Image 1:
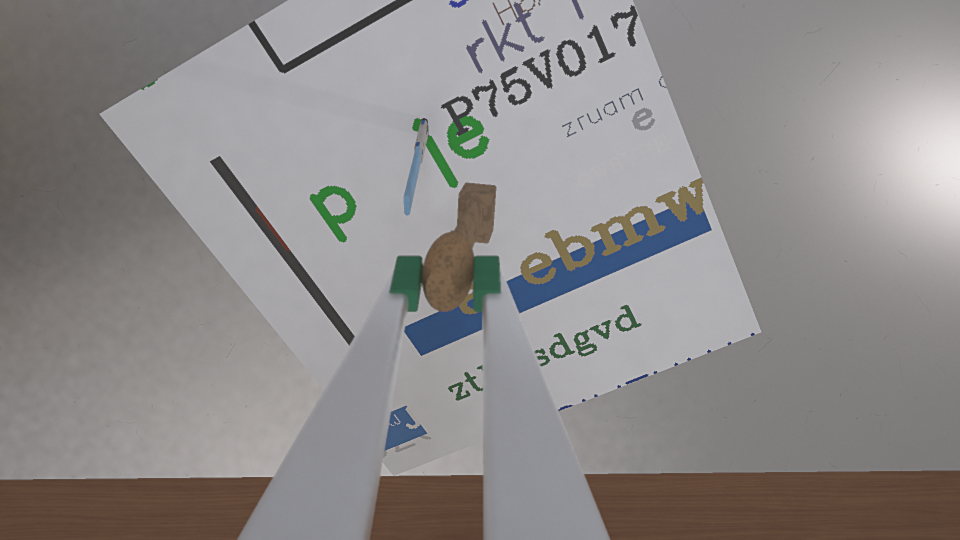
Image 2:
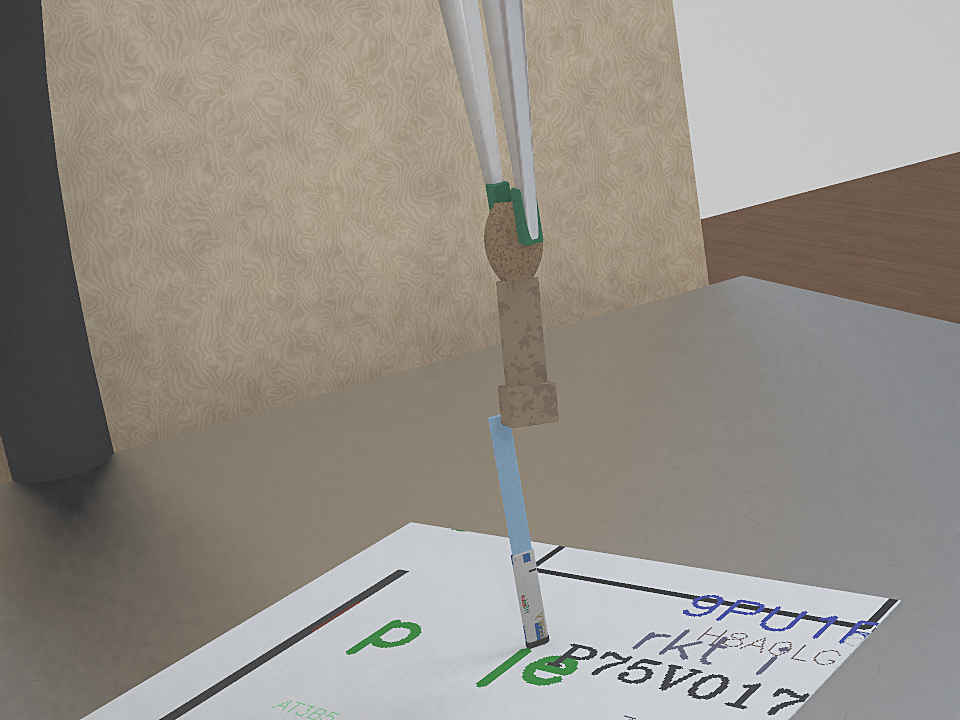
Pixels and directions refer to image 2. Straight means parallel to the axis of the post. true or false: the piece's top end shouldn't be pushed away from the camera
true

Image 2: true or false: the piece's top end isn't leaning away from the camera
false

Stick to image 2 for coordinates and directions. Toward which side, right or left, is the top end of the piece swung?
right

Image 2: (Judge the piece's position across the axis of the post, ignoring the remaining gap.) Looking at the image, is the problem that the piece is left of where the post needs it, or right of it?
It's right of it.

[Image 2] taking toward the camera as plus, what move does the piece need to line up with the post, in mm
-25.9 mm

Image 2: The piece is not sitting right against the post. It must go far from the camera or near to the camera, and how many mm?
Far from the camera, by 25.9 mm.
